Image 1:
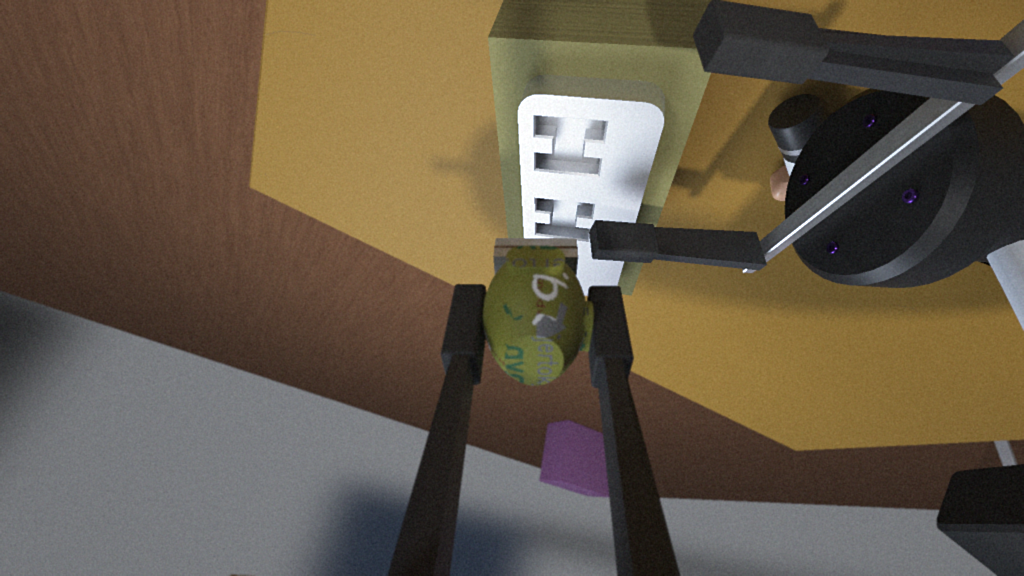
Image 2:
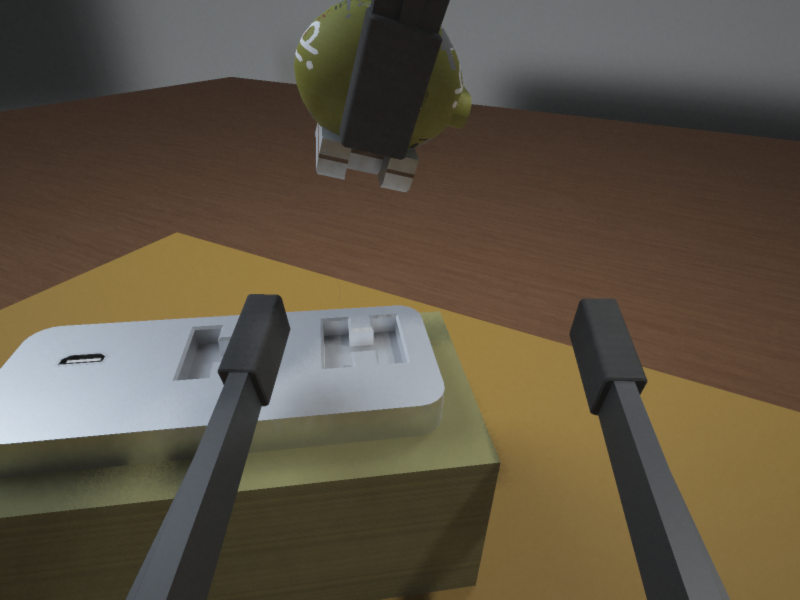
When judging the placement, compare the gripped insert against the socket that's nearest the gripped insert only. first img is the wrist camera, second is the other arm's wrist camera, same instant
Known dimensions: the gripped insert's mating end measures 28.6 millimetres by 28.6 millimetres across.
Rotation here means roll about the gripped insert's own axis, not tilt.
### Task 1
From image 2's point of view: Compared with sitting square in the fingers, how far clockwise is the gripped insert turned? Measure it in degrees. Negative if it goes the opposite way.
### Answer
0.0
